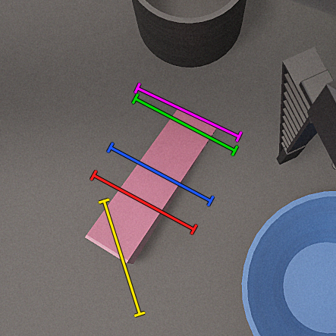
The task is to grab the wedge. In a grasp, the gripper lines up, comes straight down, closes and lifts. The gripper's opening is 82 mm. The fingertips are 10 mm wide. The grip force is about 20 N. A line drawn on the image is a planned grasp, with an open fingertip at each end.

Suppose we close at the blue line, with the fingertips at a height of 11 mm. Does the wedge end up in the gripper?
Yes
